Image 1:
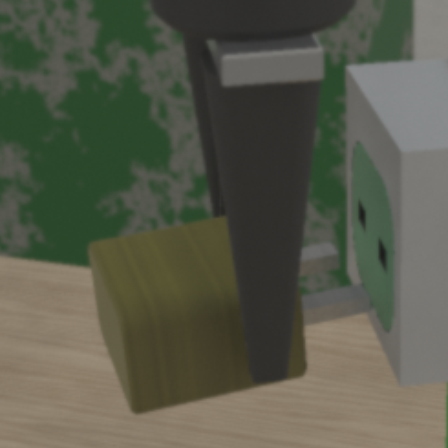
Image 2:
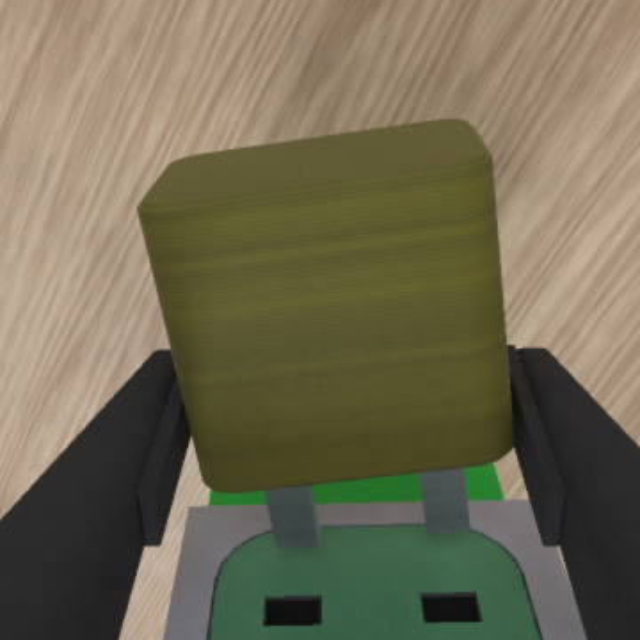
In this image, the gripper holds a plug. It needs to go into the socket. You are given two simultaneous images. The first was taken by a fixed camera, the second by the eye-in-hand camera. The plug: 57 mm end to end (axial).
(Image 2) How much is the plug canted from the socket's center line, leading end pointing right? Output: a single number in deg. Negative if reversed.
8

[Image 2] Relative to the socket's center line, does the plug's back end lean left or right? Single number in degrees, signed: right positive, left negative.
-8

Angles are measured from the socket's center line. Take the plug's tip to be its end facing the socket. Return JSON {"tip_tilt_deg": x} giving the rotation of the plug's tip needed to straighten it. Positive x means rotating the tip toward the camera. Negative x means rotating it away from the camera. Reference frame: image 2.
{"tip_tilt_deg": -3}

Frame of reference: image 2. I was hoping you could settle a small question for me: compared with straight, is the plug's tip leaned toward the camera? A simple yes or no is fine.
Yes

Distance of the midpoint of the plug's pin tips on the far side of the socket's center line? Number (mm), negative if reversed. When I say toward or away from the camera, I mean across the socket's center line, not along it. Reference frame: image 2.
10

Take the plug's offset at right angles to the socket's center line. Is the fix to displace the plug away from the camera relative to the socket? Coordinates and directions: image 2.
No
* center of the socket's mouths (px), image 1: (371, 234)
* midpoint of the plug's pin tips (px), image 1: (351, 275)
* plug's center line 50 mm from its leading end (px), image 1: (138, 320)
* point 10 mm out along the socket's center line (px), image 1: (328, 238)
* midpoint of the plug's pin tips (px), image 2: (372, 534)
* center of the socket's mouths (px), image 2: (371, 608)
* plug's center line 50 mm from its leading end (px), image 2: (321, 209)
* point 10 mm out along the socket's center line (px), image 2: (372, 552)
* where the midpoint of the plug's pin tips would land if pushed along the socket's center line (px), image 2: (372, 558)
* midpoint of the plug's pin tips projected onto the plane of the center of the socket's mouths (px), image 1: (371, 273)

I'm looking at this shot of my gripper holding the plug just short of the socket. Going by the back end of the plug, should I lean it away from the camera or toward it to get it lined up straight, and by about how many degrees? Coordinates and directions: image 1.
Away from the camera, 5°

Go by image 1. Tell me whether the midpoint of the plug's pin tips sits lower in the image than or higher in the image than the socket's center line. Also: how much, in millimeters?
lower, 9 mm

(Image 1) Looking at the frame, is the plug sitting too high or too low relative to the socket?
Too low
